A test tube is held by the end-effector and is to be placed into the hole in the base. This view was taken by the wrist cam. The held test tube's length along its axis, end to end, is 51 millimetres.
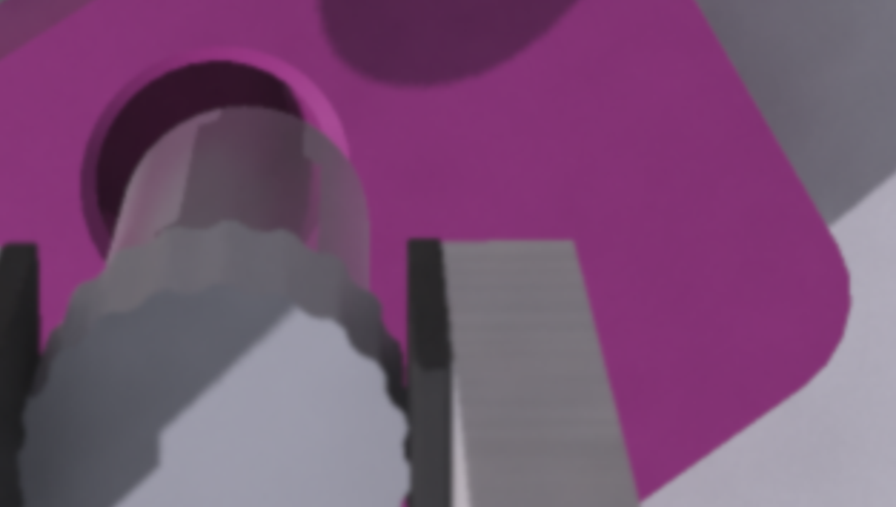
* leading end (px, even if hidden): (246, 221)
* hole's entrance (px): (217, 180)
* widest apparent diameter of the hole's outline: 240 px
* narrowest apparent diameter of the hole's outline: 226 px
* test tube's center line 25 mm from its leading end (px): (232, 328)
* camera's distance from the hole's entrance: 23.7 cm
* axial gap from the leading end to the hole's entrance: 16 mm
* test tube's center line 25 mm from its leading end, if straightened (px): (301, 302)
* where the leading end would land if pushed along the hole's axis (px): (217, 179)

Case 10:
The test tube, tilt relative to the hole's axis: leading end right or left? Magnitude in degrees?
right, 12°

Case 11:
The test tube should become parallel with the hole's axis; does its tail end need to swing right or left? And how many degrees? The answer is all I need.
right, 12°

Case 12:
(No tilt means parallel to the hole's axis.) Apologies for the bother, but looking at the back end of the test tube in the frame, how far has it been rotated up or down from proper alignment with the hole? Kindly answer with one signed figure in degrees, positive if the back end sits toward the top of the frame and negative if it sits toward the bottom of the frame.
-4°
